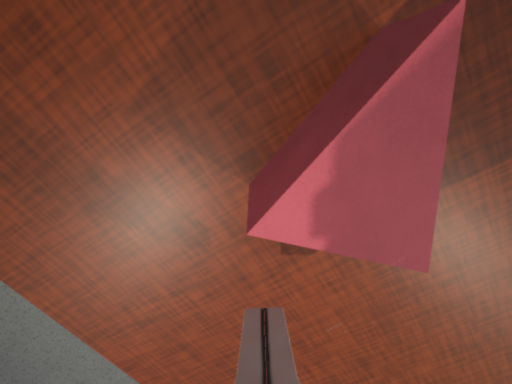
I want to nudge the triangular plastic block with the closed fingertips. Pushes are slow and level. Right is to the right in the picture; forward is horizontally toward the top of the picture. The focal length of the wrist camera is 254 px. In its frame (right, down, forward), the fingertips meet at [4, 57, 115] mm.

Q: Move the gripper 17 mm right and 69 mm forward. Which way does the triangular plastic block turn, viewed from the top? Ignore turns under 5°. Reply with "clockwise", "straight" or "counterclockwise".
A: clockwise

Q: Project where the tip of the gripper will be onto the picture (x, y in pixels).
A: [317, 175]

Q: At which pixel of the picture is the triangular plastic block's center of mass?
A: [348, 167]

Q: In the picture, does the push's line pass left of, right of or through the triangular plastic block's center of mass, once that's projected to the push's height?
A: Left of it
